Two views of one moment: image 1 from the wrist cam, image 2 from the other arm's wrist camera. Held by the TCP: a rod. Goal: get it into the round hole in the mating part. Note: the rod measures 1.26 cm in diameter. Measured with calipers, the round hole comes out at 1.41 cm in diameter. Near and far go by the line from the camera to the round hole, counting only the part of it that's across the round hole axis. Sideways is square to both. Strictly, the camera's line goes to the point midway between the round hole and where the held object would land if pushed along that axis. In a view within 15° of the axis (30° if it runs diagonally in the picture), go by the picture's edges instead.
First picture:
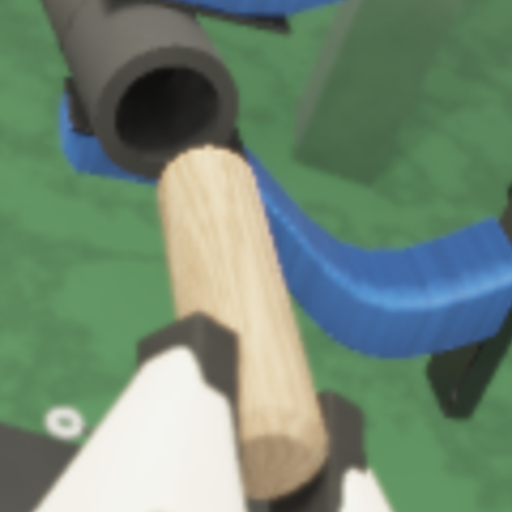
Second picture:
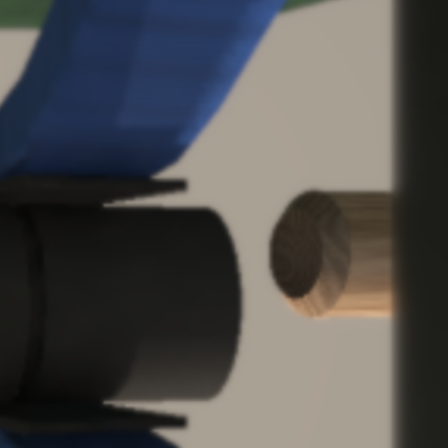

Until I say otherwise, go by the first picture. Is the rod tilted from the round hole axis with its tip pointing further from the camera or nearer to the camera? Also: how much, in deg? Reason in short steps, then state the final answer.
Tip at (205, 183)
50 mm back along its center line: (264, 452)
If it were straight, that would be at (341, 452)
The difference has a component of 29.8 px nearer to the camera
At about 6.45 px/mm, that's 29.8 / 6.45 = 4.6 mm
Its rear end leans asin(4.6 / 50) = 5° that way, so its tip points further from the camera
Answer: 5 deg further
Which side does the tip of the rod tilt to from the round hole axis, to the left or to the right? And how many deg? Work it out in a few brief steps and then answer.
Tip at (205, 183)
50 mm back along its center line: (264, 452)
If it were straight, that would be at (341, 452)
The difference has a component of 68.6 px to the left
At about 10.03 px/mm, that's 68.6 / 10.03 = 6.8 mm
Its rear end leans asin(6.8 / 50) = 8° that way, so its tip points to the right
Answer: 8 deg right
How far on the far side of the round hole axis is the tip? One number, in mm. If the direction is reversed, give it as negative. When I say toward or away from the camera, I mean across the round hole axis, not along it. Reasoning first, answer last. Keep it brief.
The first picture: tip at (205, 183), round hole at (168, 115)
The second picture: tip at (294, 253), round hole at (202, 303)
Let g be the gap along the axis, d the offset away from the first picture's camera, and s the offset to the right in the first picture
s ≈ 0.3 mm
In the first picture it looks 9.9 mm out along the axis: 0.55 g + 0.84 d = 9.9
In the second picture it looks 9.0 mm out along the axis: 0.92 g + 0.24 d + 0.3 s = 9.0
Solving: g = 8.0 mm, d = 6.6 mm
Answer: 6.6
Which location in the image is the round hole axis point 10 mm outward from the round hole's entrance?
(188, 155)
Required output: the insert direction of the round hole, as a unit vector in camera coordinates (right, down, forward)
[-0.30, -0.66, 0.69]
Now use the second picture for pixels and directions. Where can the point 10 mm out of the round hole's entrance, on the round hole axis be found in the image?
(293, 303)
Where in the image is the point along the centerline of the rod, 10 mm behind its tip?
(377, 253)
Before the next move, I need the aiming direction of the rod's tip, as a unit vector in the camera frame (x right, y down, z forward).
[-0.92, 0.01, -0.39]
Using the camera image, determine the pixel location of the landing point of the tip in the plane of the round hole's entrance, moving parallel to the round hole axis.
(219, 253)
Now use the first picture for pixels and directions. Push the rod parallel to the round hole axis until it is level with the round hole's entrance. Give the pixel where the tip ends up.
(189, 151)
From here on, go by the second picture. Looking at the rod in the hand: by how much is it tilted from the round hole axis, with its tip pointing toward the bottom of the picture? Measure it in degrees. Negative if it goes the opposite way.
1
